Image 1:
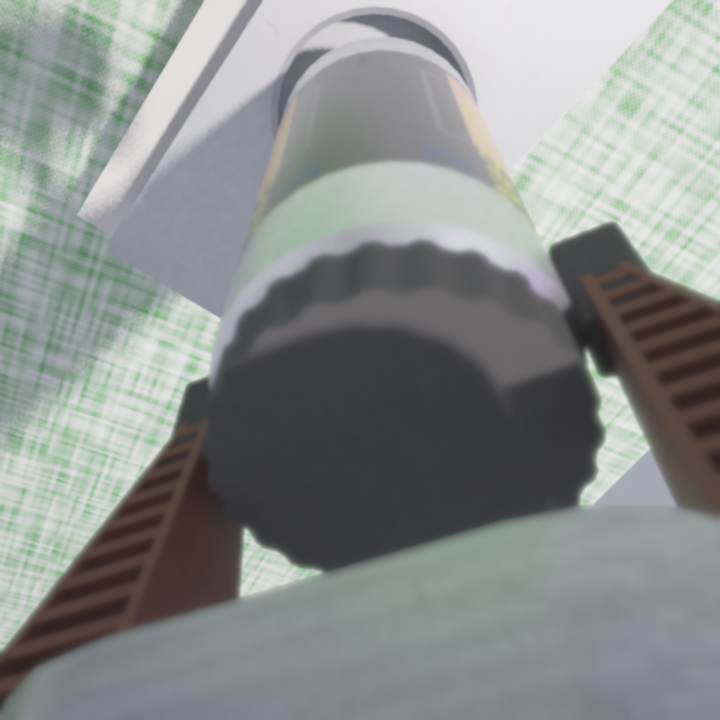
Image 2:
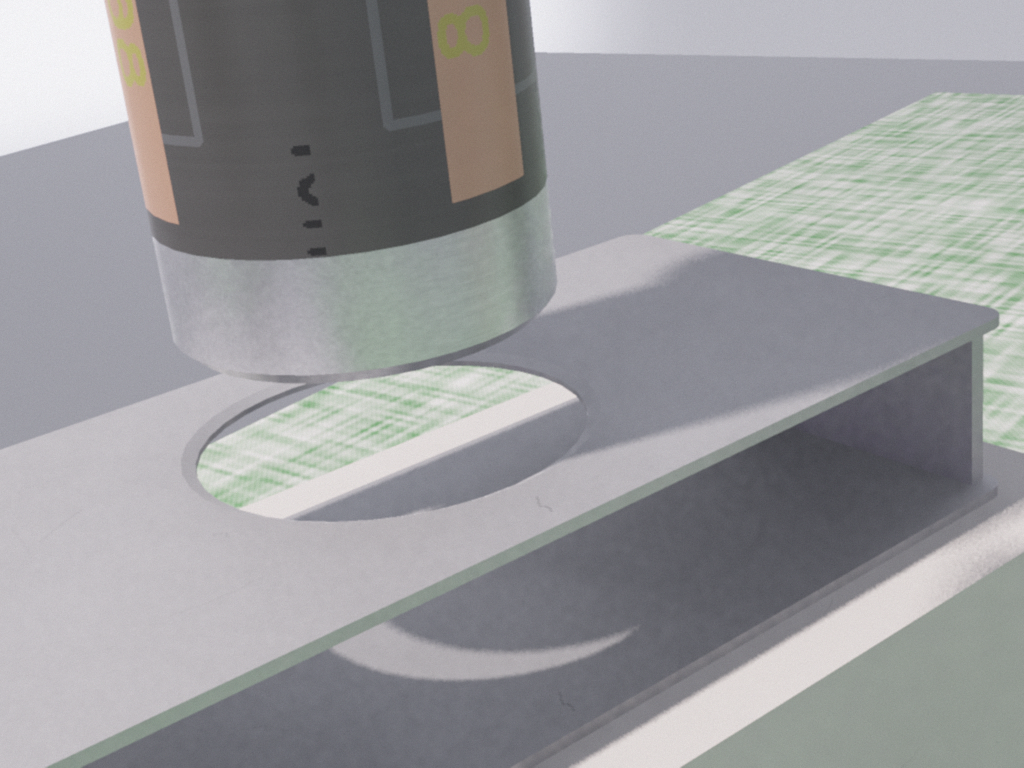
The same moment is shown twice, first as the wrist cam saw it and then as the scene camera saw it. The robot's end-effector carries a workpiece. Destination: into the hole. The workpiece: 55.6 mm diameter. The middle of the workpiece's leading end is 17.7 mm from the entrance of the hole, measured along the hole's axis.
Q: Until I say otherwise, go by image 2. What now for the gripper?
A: It's lined up and straight, so slide it straight in.
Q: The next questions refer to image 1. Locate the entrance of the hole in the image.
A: [374, 120]
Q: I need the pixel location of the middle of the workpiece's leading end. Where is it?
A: [380, 141]
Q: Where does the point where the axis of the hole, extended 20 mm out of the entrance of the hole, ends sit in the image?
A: [376, 143]
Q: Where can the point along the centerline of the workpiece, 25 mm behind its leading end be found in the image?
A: [382, 174]
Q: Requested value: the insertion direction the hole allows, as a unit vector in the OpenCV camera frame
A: [-0.01, -0.60, 0.80]
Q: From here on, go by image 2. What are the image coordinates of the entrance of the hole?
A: [391, 426]
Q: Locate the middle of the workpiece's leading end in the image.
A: [367, 313]
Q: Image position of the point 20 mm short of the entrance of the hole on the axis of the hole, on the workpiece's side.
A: [372, 298]
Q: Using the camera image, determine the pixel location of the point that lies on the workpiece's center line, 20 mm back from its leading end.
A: [347, 179]
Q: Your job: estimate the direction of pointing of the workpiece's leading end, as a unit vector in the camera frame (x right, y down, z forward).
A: [0.10, 0.92, 0.38]
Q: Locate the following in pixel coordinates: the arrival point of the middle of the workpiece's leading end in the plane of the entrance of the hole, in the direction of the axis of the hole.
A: [384, 425]
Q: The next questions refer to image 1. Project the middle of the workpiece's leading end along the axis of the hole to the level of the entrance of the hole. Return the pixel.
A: [378, 121]
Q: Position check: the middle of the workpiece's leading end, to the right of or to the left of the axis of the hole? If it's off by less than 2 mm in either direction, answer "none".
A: none
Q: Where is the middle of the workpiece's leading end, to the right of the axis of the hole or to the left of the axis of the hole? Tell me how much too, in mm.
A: 1.2 mm right
